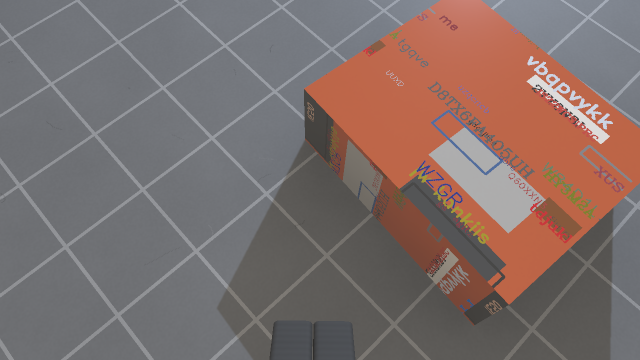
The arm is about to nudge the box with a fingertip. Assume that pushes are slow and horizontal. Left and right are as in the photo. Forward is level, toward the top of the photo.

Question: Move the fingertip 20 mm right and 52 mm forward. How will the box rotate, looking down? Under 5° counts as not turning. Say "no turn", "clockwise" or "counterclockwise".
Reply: clockwise

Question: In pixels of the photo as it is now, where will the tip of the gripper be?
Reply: (386, 138)

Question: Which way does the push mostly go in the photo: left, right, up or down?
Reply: up

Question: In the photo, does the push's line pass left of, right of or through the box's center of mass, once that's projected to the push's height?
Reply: Left of it

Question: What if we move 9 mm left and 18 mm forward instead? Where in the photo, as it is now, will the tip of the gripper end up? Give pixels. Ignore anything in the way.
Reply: (275, 262)
